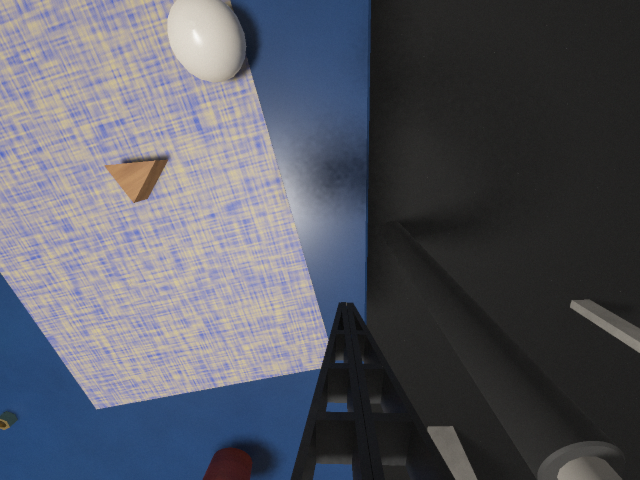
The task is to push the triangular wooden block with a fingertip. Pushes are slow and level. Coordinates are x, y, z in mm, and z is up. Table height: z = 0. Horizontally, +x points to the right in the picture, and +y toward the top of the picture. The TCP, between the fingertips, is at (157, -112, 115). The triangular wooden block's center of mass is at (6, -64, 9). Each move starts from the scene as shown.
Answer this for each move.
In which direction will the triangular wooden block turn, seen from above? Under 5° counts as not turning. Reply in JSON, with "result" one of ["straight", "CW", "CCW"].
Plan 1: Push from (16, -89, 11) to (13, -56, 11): {"result": "CCW"}
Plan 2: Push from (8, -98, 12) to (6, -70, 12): {"result": "CW"}
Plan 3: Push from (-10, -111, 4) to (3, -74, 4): {"result": "CCW"}
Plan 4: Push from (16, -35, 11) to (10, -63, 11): {"result": "CW"}
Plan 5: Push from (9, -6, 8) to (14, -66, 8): {"result": "CW"}
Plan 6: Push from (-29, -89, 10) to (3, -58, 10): {"result": "CW"}
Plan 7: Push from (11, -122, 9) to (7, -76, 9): {"result": "CW"}
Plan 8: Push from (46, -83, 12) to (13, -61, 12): {"result": "CCW"}
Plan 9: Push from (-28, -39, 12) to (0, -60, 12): {"result": "CCW"}
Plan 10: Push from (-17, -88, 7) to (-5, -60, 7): {"result": "CW"}
